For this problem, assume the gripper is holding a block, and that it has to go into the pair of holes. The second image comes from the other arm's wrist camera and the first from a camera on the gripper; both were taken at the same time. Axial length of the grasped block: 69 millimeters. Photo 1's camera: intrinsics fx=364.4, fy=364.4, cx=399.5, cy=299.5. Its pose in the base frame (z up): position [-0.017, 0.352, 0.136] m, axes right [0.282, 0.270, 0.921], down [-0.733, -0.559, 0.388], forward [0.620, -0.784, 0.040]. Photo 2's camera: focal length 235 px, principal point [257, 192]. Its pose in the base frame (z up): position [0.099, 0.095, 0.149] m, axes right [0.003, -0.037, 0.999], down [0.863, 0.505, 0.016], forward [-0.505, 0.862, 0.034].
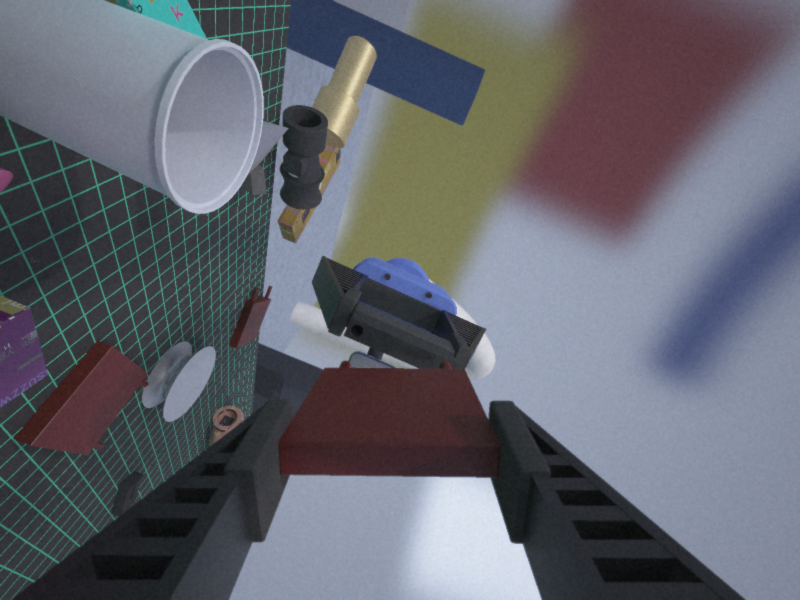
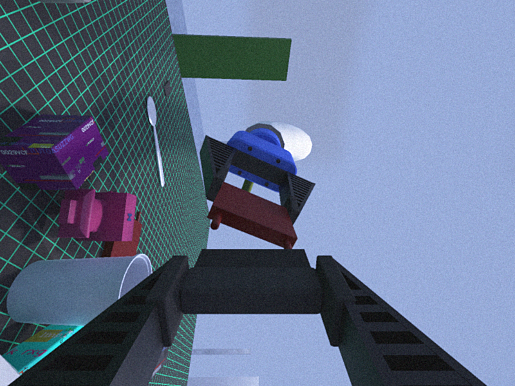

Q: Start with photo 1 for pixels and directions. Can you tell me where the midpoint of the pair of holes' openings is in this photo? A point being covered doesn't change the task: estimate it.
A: [401, 350]

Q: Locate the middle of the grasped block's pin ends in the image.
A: [395, 365]

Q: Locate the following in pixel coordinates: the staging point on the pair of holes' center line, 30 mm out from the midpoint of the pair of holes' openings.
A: [401, 375]

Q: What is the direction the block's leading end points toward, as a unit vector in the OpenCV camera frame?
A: [0.01, -0.16, 0.99]

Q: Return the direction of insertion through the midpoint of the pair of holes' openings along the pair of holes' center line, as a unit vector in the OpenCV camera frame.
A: [0.00, -0.17, 0.99]

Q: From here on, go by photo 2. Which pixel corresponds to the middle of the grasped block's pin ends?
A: [253, 241]

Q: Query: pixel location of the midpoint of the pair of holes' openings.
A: [253, 256]

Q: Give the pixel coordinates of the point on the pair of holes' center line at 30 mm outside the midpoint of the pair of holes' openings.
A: [253, 230]

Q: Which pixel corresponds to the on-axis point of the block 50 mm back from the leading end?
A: [253, 207]

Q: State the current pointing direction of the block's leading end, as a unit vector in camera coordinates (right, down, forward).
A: [0.01, 0.29, -0.96]

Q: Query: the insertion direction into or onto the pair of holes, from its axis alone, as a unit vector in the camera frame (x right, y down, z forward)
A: [0.00, 0.29, -0.96]

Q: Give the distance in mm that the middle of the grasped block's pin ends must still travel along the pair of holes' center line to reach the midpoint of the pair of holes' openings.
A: 5 mm

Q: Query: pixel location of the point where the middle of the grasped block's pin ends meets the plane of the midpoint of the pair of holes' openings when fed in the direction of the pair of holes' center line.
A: [252, 246]

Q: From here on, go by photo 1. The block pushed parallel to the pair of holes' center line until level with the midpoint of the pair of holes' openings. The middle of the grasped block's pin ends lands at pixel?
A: [395, 361]

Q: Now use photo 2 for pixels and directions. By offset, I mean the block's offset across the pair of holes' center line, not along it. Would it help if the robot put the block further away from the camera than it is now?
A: Yes

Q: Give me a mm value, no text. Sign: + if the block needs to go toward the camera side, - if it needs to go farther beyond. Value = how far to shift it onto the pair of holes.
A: -6

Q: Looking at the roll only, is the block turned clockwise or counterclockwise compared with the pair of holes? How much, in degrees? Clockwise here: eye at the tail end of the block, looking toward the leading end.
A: counterclockwise, 24°

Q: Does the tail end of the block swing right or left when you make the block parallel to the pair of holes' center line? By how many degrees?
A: right, 1°

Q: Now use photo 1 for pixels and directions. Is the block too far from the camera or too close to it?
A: Too far from the camera, by 5 mm.

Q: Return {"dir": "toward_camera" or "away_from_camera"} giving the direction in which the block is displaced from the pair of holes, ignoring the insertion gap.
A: {"dir": "away_from_camera"}
